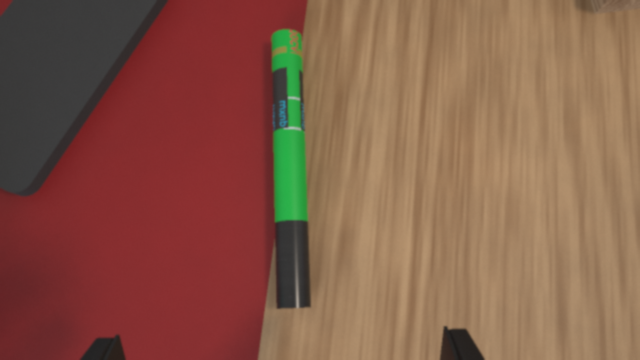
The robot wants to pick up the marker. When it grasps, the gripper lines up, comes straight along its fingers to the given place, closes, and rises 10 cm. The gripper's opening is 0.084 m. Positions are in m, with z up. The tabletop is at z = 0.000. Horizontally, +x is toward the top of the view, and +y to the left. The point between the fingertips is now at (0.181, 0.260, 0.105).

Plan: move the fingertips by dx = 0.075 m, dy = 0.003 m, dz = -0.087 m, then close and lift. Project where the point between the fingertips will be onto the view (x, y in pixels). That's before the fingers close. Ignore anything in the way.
(294, 166)

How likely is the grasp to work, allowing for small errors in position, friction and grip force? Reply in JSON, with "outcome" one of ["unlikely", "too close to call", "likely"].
{"outcome": "unlikely"}

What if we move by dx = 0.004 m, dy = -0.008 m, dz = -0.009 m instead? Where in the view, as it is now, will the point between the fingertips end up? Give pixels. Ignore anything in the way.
(315, 329)

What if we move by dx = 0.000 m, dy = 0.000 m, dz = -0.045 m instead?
(292, 336)

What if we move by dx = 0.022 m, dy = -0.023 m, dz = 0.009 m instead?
(369, 262)
